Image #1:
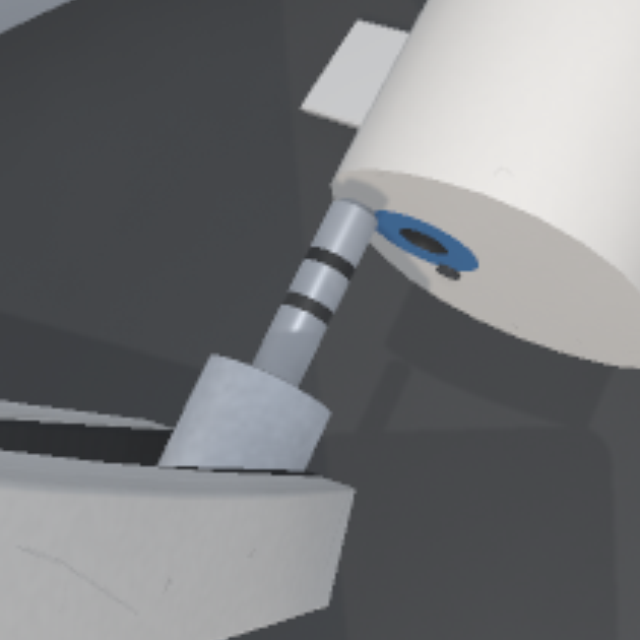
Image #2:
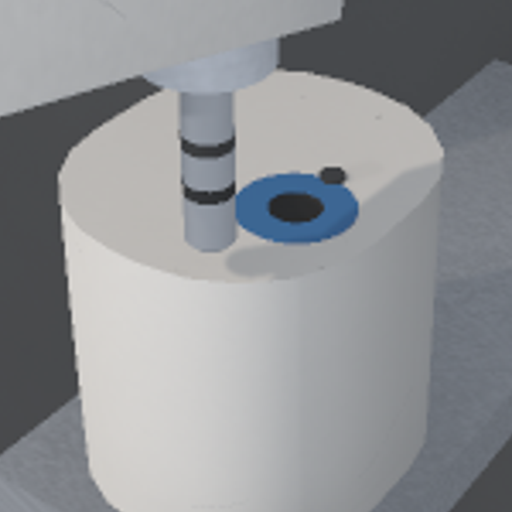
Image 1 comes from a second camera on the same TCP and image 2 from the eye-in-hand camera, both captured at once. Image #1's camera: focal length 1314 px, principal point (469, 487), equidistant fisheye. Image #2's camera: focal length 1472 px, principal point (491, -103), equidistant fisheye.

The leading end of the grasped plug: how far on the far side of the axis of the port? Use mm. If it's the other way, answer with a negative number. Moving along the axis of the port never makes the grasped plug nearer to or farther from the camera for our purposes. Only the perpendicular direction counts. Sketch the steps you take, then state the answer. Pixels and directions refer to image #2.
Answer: Image #2: leading end at (210, 242), port at (295, 207)
Image #1: leading end at (358, 206), port at (423, 241)
Let g be the gap along the axis, d the offset away from image #2's camera, and s the offset to the right in image #2
s ≈ -5.9 mm
In image #2 it looks -2.4 mm out along the axis: 0.83 g + 0.56 d + 0.02 s = -2.4
In image #1 it looks -5.2 mm across the axis (right is positive): 0.95 d - 0.32 s = -5.2
Solving: g = 2.3 mm, d = -7.5 mm
Answer: -7.5
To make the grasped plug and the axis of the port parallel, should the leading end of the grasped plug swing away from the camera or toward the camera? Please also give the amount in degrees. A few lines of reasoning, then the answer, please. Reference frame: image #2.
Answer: Leading end at (210, 242)
10 mm back along its center line: (206, 113)
If it were straight, that would be at (206, 113)
The difference has a component of 0.0 px toward the camera
At about 7.95 px/mm, that's 0.0 / 7.95 = 0.0 mm
Its rear end leans asin(0.0 / 10) = 0° that way
Answer: 0°
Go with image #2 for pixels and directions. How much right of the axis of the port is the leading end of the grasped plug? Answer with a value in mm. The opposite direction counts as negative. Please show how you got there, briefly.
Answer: Leading end at (210, 242), port at (295, 207)
Gap along the axis ≈ 2.2 mm
Pushed straight in, it lands at (211, 268)
Its miss has a component of 84.8 px left
Scale that way ≈ 14.33 px/mm
Offset = 84.8 / 14.33 = 5.9 mm
Answer: -5.9
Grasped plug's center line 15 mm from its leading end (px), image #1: (263, 399)
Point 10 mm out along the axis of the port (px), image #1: (367, 357)
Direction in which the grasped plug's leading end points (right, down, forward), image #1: [0.41, -0.90, 0.14]
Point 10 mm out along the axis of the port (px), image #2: (296, 86)
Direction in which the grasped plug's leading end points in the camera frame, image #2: [-0.07, 0.93, 0.37]
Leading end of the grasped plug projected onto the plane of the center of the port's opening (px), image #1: (371, 180)
